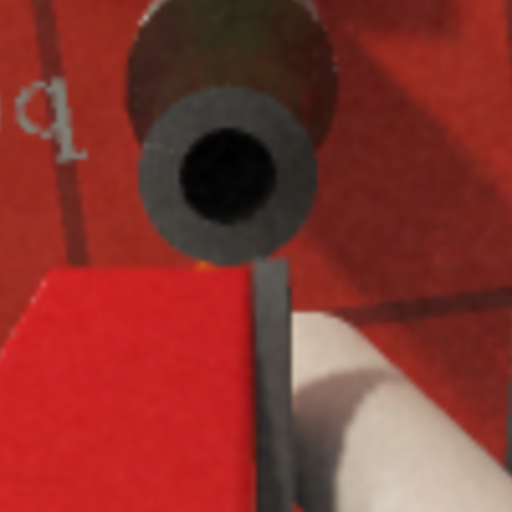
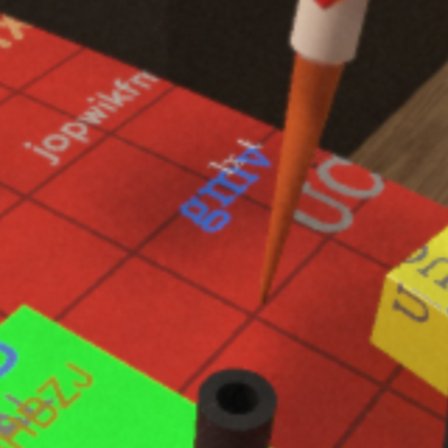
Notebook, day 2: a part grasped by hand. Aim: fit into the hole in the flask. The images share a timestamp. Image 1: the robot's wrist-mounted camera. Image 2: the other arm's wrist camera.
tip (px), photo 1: (203, 270)
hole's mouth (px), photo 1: (227, 176)
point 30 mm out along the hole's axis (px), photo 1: (225, 236)
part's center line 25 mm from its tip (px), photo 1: (268, 344)
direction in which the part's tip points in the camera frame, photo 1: [-0.15, -0.17, 0.97]
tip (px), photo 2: (261, 301)
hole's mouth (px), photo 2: (237, 398)
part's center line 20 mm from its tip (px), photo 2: (293, 172)
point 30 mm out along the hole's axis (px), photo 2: (255, 246)
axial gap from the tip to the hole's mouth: 23.0 mm
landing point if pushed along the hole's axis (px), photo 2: (246, 414)
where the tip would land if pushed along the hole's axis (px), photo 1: (207, 221)
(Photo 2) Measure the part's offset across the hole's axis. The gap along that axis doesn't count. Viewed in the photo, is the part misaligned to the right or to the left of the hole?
Right
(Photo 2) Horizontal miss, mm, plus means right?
1.6 mm
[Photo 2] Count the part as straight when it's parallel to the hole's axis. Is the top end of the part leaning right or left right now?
Right
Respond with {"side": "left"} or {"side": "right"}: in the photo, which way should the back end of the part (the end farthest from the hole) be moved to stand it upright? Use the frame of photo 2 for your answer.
{"side": "left"}
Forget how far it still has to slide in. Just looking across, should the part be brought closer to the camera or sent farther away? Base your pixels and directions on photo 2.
farther away
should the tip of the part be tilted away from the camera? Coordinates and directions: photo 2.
yes
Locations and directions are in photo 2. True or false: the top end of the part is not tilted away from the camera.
False
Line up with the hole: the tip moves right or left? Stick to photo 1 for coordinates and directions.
right
